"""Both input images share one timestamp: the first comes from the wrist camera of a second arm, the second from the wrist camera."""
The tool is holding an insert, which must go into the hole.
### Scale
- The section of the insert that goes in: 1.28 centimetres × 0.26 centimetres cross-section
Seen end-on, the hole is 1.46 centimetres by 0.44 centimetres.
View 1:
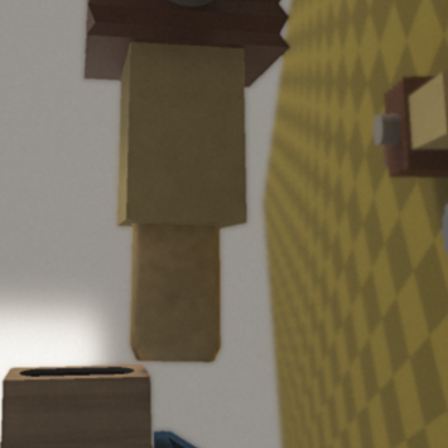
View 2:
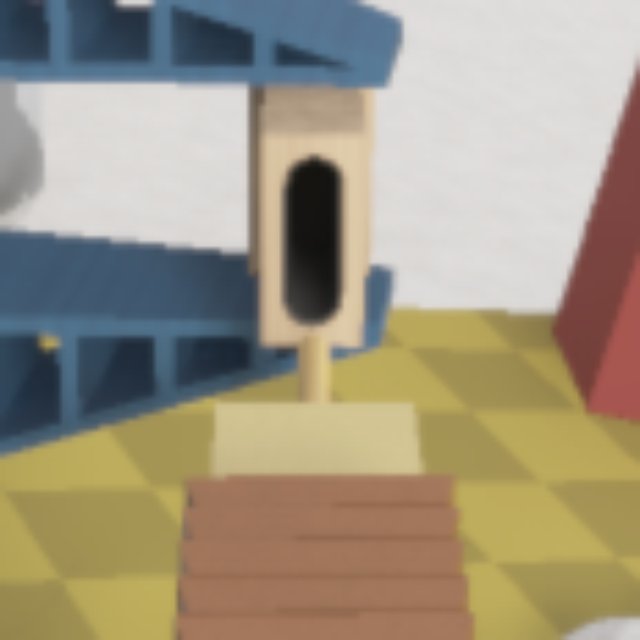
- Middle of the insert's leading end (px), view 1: (175, 360)
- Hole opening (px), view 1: (77, 371)
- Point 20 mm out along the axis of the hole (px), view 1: (77, 221)
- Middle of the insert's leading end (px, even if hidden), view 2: (311, 392)
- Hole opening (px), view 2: (313, 242)
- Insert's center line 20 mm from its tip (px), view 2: (314, 501)
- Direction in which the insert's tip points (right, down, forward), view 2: [-0.03, -0.44, 0.90]
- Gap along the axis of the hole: 1 mm
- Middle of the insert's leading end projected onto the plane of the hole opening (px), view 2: (311, 387)
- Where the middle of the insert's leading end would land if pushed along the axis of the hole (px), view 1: (175, 369)

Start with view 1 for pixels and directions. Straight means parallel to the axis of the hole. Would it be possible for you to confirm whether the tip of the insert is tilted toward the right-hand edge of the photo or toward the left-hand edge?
It is tilted toward the left-hand edge.

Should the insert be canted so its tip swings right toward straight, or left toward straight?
Right

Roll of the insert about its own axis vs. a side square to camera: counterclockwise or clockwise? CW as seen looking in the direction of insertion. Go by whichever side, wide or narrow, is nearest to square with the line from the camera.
Counterclockwise

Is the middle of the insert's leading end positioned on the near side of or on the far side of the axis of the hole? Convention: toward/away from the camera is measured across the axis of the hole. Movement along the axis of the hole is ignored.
Far side

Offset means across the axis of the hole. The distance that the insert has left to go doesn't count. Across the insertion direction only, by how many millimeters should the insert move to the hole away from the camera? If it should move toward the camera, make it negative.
-1 mm

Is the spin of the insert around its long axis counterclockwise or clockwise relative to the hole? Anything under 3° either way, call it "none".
none
